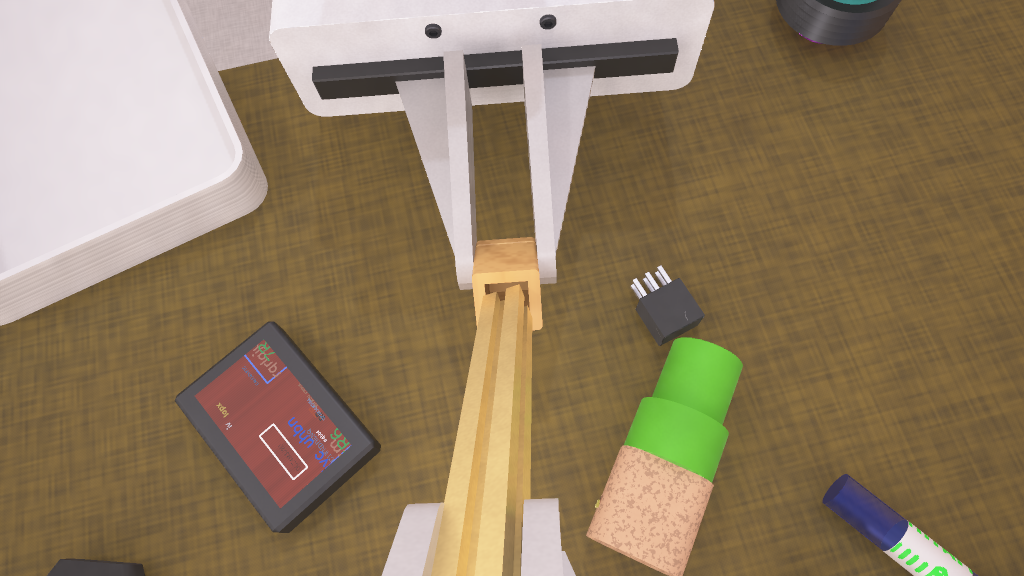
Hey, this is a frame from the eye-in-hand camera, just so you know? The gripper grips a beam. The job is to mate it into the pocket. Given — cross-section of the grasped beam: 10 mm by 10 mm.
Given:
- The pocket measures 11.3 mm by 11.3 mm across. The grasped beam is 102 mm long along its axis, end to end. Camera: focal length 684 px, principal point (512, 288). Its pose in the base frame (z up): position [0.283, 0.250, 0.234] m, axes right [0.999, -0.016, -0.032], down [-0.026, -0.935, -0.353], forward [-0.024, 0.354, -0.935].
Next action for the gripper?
Swing the beam's tail end 2° to the right, pivoting on its tip. Turn it 16° clockwise, as seen from its tail end. Then guide it straight in.
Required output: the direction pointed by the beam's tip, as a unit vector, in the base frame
[0.02, 0.67, -0.74]
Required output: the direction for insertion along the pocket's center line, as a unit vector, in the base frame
[-0.02, 0.70, -0.72]
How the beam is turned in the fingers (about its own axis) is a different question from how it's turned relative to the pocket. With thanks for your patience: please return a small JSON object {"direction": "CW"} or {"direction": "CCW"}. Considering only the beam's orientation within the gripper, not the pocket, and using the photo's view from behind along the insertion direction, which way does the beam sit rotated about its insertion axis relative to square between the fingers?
{"direction": "CCW"}
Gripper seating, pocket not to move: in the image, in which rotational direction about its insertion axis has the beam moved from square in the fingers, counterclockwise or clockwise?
Counterclockwise
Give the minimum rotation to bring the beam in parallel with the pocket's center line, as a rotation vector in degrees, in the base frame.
[2, 2, 1]
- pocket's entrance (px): (507, 302)
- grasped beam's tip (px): (507, 306)
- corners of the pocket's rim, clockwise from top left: (484, 284), (527, 281), (530, 320), (488, 323)
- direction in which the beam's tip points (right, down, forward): [0.03, -0.37, 0.93]
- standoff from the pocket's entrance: 2.0 mm
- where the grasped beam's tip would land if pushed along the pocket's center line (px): (507, 303)
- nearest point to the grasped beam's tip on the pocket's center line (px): (507, 305)
